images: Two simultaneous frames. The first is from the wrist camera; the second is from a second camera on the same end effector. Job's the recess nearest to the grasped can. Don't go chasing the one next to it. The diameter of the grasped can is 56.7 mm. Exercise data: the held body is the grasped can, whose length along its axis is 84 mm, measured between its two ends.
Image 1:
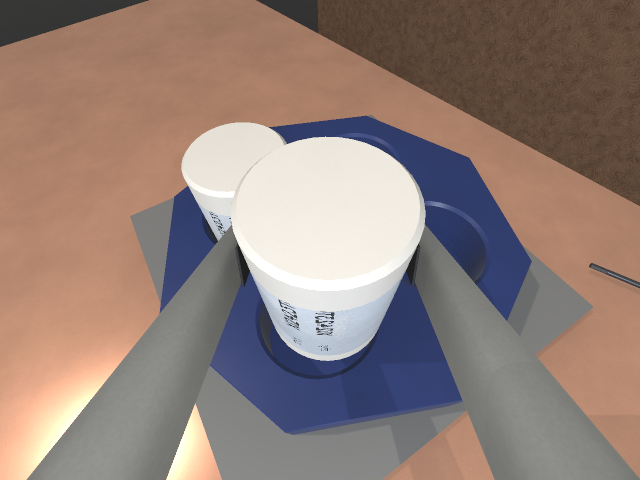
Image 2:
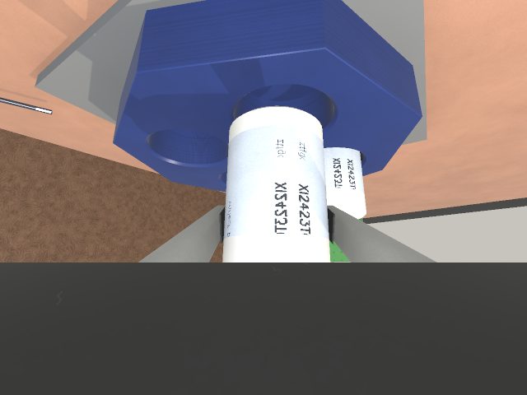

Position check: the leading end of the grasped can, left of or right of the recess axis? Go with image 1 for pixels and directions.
right

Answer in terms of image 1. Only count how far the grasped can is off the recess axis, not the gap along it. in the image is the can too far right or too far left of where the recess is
too far right

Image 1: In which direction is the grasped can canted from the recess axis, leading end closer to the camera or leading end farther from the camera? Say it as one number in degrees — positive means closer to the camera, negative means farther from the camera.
0

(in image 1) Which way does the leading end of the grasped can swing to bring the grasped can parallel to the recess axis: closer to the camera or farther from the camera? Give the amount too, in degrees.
0 deg

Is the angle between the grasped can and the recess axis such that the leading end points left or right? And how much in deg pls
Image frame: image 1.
0 deg

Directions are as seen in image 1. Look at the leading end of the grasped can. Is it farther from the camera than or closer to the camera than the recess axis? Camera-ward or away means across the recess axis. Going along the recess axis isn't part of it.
farther

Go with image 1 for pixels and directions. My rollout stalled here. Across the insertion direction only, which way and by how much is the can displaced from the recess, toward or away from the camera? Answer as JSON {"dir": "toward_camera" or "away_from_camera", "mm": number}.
{"dir": "away_from_camera", "mm": 1.8}
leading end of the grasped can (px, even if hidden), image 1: (326, 303)
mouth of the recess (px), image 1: (317, 312)
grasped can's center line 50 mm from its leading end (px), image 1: (327, 255)
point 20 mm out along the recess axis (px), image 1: (316, 297)
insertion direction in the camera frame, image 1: [0.02, 0.55, 0.84]
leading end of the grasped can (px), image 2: (275, 132)
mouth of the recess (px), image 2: (283, 120)
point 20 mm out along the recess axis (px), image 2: (283, 149)
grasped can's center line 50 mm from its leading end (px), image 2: (275, 210)
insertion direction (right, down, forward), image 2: [0.00, -0.96, 0.27]
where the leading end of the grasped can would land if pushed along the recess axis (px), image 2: (275, 122)
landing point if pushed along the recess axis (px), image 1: (326, 308)
